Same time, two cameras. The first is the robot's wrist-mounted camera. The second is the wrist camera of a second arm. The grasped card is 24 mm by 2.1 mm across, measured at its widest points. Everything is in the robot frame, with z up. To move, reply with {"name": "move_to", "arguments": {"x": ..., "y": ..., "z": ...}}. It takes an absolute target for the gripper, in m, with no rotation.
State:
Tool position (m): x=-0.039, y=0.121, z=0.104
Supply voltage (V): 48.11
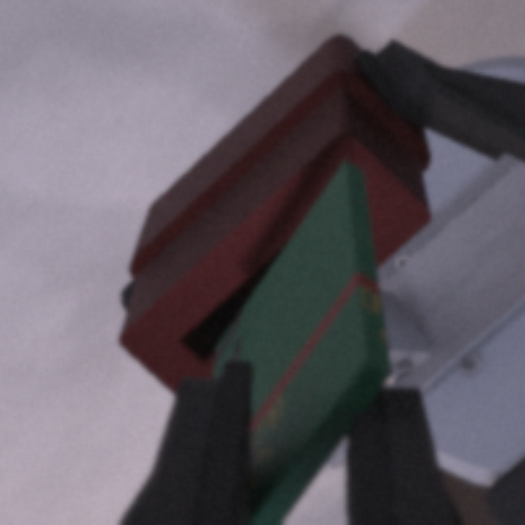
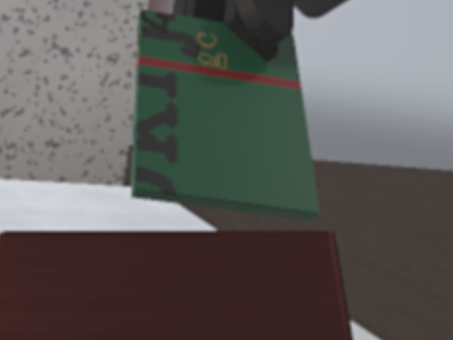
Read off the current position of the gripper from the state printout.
x=-0.039, y=0.121, z=0.104
